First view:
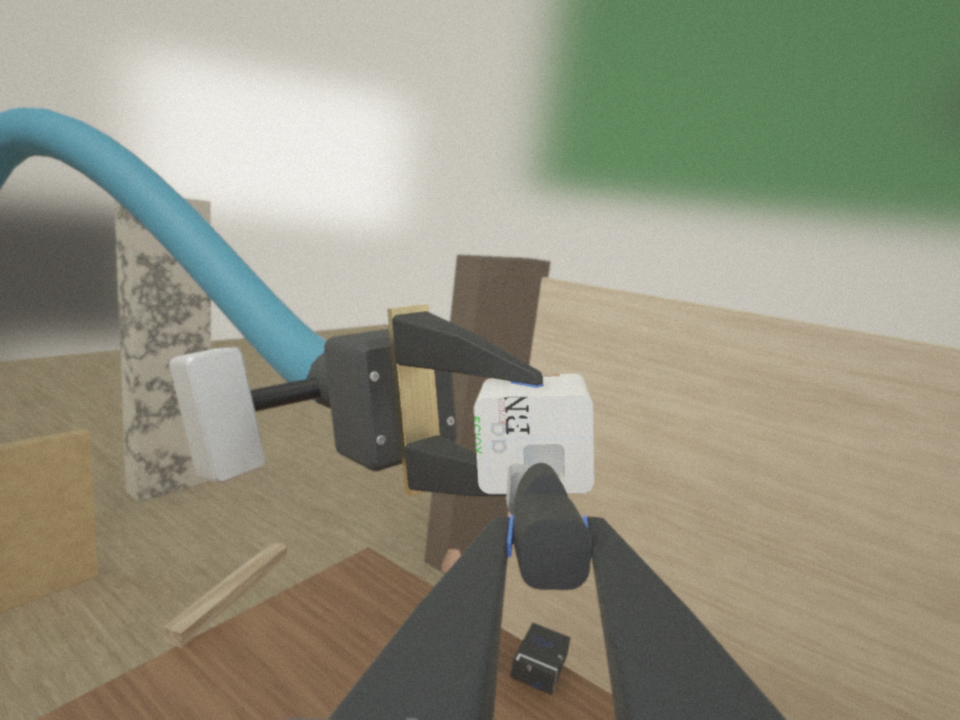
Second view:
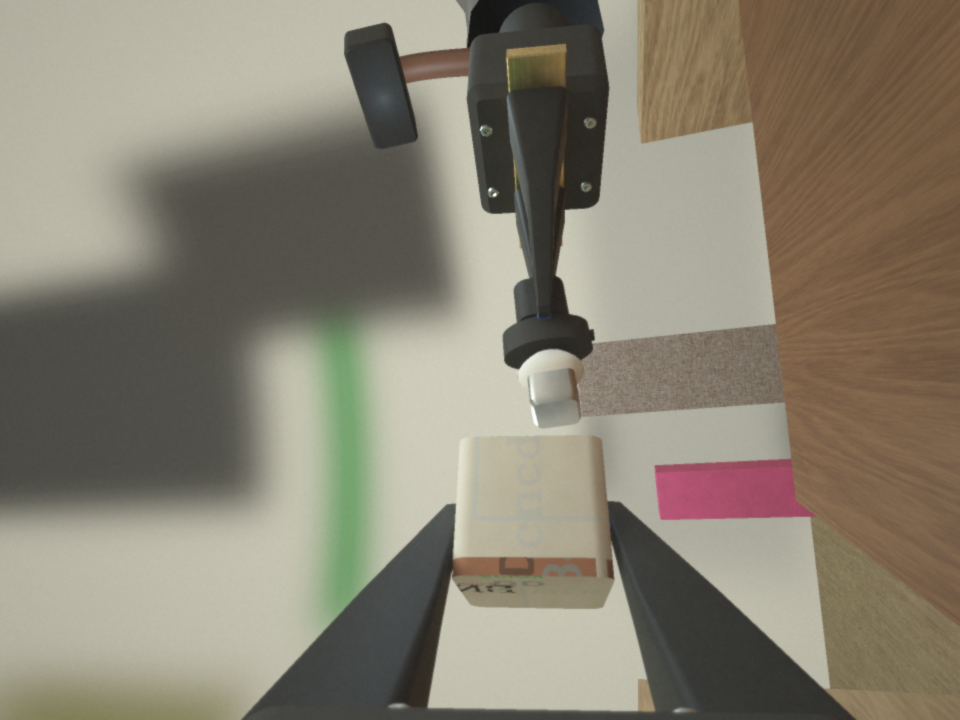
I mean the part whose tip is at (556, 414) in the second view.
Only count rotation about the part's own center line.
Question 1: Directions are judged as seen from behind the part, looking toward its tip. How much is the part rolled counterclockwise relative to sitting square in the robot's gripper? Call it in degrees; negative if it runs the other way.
-5
